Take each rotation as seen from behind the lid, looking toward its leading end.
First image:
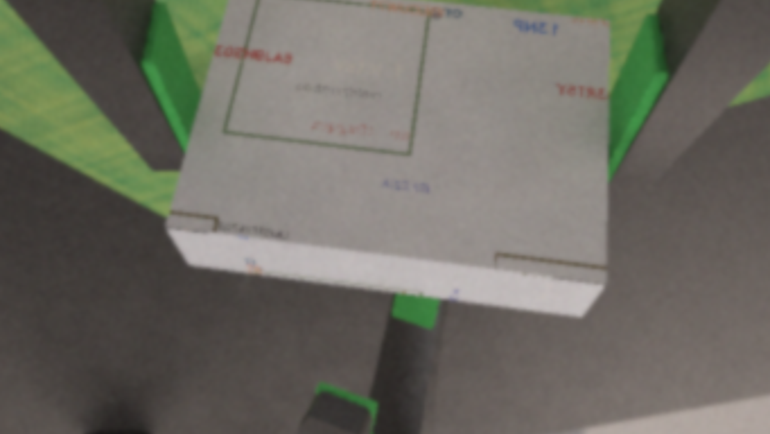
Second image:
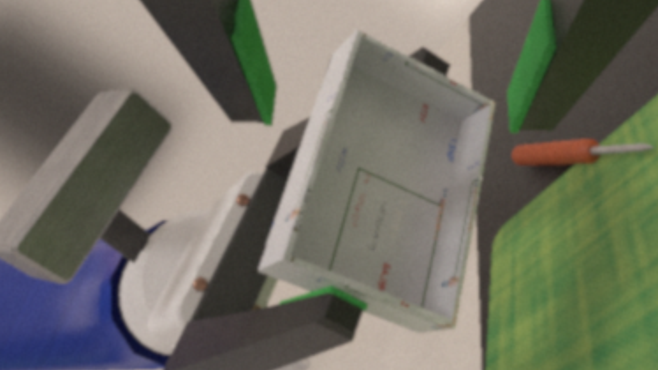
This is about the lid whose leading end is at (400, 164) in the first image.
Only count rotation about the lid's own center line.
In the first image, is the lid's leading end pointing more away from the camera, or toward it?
away

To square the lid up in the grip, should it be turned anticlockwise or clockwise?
anticlockwise
